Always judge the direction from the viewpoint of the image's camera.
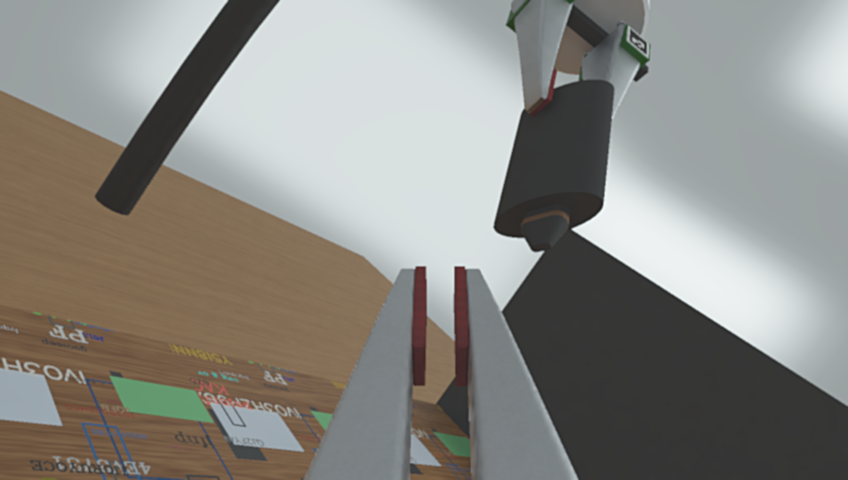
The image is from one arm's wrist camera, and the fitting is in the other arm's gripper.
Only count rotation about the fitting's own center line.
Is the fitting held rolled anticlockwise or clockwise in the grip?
Clockwise
